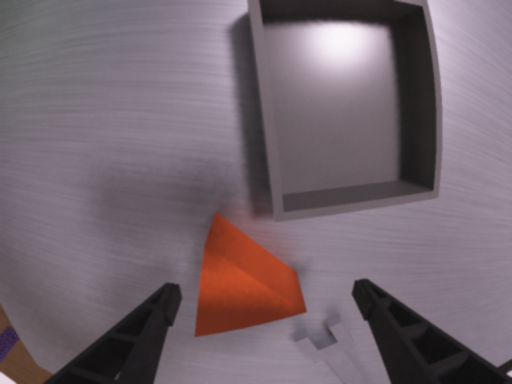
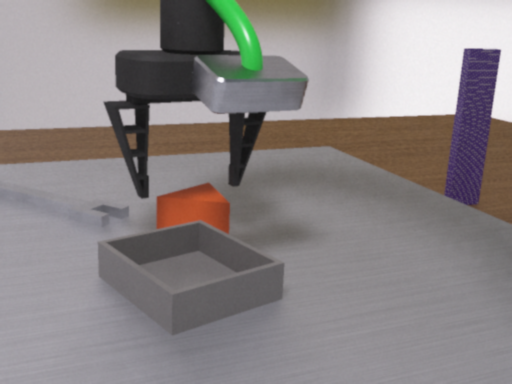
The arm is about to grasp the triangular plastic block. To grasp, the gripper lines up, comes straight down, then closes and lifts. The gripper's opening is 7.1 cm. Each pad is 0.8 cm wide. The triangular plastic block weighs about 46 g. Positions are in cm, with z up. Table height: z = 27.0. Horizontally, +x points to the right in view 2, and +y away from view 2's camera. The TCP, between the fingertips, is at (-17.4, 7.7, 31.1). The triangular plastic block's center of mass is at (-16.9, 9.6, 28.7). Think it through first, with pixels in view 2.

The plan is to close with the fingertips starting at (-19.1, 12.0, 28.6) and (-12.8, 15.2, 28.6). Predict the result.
Open fingertips: (174, 204) and (249, 196)
Their height above the table: 1.6 cm
Way in: clear.
The fingers overlap it by 1.7 cm from their tips.
They only catch its edge, so the first finger pushes it aside.
Answer: A finger catches its edge, and pushes it aside.
